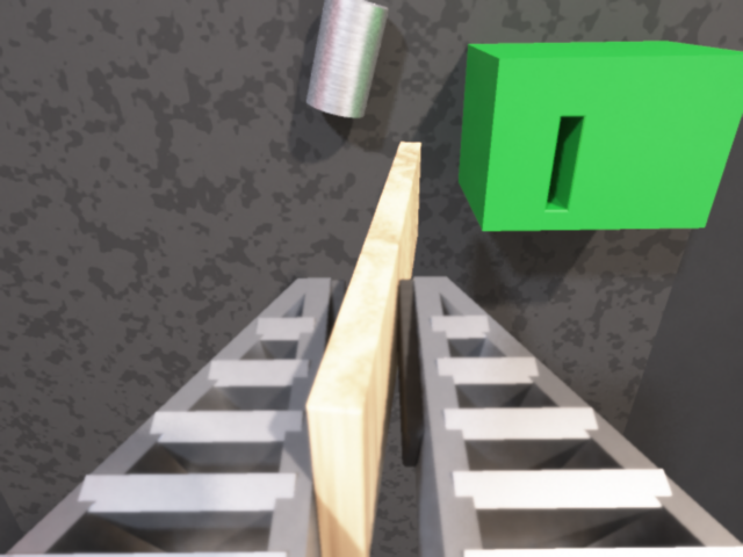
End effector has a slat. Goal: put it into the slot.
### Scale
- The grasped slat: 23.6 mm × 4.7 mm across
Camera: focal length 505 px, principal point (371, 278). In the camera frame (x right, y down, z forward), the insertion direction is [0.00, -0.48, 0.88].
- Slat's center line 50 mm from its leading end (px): (386, 293)
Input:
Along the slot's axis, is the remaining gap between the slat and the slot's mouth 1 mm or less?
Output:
No
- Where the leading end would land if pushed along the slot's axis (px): (406, 177)
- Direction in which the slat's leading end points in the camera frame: [0.14, -0.48, 0.87]
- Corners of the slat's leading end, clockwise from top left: (400, 142), (420, 142), (417, 235), (399, 234)
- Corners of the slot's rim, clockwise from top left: (560, 117), (584, 116), (567, 210), (545, 210)
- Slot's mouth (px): (564, 165)
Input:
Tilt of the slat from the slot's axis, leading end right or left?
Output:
Right
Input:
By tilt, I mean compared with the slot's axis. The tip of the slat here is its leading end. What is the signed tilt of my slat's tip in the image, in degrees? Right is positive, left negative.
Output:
8°
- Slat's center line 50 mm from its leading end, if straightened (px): (431, 294)
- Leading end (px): (409, 190)
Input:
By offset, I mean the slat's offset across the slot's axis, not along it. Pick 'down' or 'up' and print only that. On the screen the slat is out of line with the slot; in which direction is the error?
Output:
down
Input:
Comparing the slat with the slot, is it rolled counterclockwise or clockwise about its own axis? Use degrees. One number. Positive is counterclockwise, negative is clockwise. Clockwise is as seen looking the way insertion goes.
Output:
0
